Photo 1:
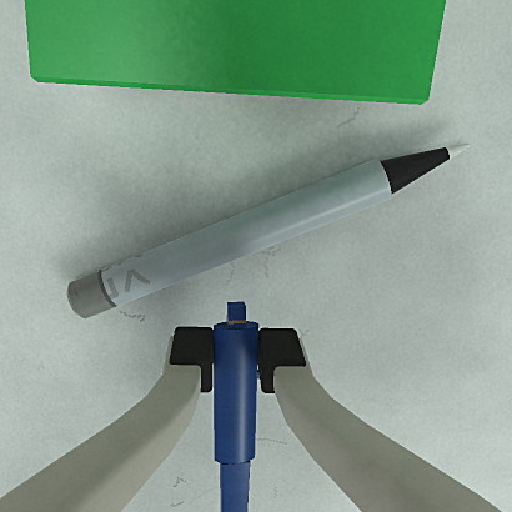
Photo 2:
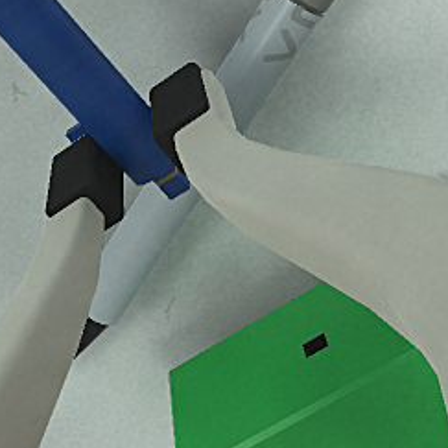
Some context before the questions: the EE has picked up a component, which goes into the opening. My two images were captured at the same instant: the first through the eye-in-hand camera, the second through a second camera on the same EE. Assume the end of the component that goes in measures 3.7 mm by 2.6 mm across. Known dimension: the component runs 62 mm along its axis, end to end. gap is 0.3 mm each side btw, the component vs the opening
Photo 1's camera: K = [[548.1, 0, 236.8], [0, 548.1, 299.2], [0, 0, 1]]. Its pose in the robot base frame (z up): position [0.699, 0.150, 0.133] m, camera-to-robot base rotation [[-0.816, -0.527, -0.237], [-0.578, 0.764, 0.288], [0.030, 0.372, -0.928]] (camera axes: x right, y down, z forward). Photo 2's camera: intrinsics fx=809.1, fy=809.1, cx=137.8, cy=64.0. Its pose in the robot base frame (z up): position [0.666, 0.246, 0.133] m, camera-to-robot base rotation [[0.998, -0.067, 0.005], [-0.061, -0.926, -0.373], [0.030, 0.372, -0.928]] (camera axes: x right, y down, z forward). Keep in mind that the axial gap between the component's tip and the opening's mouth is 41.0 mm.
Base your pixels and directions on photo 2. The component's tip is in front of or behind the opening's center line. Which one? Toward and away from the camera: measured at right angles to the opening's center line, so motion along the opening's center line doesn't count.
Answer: in front
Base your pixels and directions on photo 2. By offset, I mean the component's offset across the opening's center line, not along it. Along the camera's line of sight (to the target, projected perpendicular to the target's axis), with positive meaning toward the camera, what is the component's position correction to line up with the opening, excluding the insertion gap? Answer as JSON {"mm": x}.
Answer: {"mm": -4}
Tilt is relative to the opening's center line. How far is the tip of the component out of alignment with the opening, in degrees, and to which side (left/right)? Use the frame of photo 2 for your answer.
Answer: 2 degrees, right
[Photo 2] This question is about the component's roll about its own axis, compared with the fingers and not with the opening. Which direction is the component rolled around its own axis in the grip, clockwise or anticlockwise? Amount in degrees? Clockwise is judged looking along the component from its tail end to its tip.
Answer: Hard to tell from this view: probably between 17° clockwise and 12° anticlockwise. I'd look again from closer, or from another side.
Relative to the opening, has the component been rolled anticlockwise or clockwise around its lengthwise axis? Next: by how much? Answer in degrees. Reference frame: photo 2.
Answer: Unclear from this view: probably between 14° clockwise and 15° anticlockwise. A closer look or another angle would help.
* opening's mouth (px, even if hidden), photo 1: (247, 93)
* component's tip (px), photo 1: (236, 304)
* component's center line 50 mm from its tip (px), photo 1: (234, 495)
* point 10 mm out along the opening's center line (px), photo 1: (244, 148)
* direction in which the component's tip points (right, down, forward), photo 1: [0.01, -0.93, -0.37]
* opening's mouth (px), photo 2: (315, 345)
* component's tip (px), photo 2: (180, 189)
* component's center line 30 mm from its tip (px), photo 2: (50, 43)
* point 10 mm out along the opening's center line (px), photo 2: (284, 307)
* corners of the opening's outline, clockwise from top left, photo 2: (302, 344), (323, 333), (327, 345), (306, 357)
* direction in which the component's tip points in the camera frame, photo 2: [0.62, 0.72, 0.31]
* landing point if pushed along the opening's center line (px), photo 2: (320, 362)
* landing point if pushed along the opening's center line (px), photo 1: (249, 93)
